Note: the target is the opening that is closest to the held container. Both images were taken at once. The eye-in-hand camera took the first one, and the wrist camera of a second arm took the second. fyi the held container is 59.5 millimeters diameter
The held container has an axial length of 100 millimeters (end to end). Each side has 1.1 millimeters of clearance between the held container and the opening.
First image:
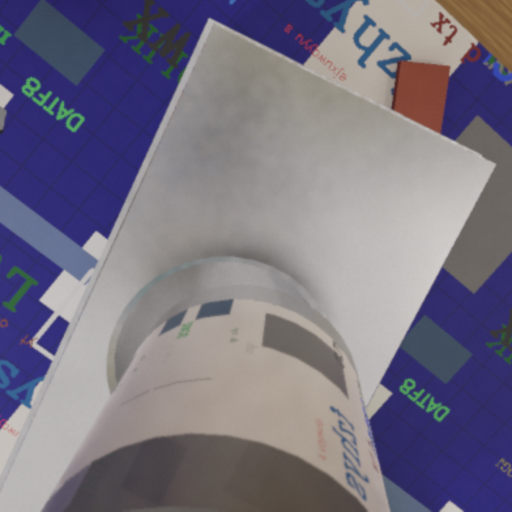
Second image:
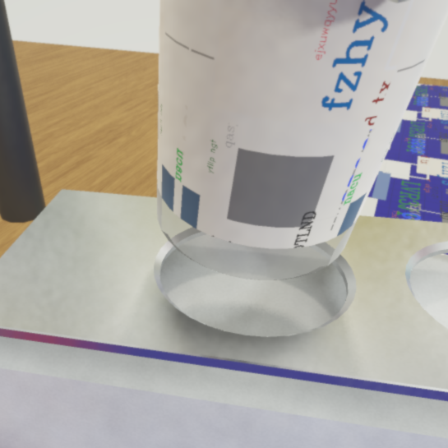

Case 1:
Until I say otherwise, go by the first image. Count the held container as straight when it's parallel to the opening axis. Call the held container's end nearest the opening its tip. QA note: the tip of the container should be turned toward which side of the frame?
Left
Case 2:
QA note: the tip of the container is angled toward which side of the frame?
Right
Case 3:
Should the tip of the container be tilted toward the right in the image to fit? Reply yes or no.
no
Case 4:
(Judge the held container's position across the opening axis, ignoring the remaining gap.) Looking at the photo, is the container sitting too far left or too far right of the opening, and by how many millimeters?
Too far right, 5 mm
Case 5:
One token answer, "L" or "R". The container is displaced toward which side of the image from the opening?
R
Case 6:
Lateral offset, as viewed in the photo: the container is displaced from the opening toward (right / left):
Right
